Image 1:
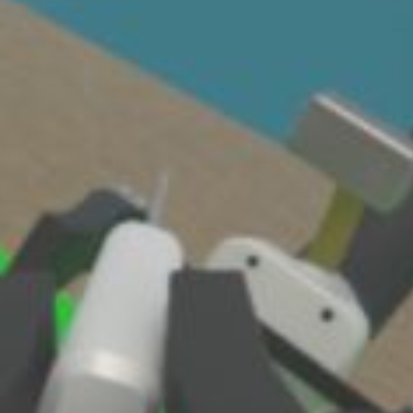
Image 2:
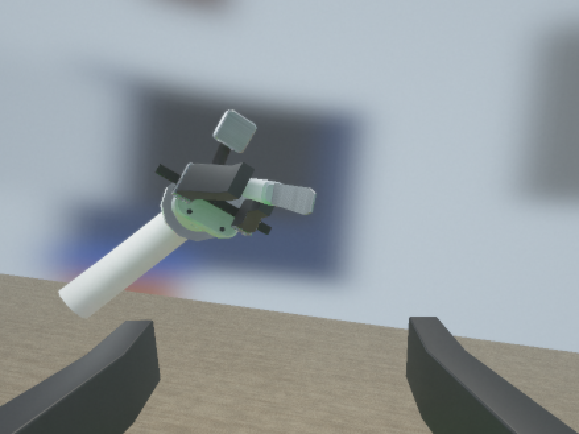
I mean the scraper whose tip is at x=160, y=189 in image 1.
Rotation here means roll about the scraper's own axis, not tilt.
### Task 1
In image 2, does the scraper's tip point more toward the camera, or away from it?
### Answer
toward

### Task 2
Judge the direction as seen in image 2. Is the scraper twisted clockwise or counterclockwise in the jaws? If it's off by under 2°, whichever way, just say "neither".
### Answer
counterclockwise

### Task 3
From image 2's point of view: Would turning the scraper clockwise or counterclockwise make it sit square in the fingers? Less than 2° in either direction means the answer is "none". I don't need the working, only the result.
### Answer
clockwise

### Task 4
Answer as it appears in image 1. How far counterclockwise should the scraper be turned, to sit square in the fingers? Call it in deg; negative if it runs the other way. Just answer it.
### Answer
19.2

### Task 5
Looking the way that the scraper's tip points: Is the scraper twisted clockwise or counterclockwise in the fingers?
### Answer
clockwise
